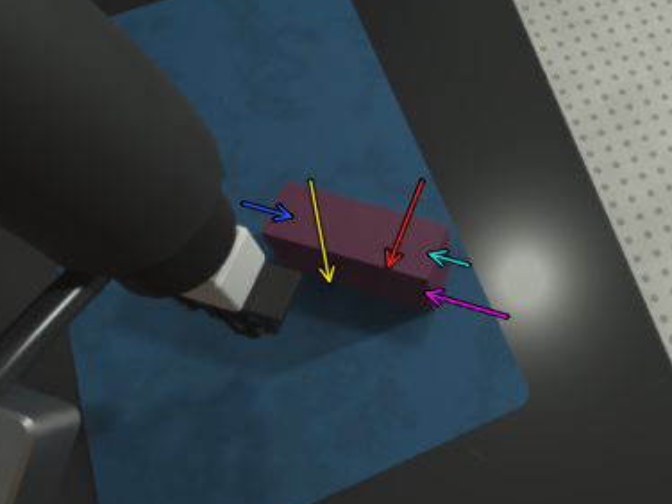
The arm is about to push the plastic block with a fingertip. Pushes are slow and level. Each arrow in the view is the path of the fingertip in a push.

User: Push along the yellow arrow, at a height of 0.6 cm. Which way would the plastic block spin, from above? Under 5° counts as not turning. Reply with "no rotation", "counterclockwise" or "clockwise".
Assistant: counterclockwise

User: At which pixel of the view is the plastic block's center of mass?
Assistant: (361, 246)

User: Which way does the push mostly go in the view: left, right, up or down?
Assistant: down

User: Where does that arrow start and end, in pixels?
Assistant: From (310, 180) to (329, 281)
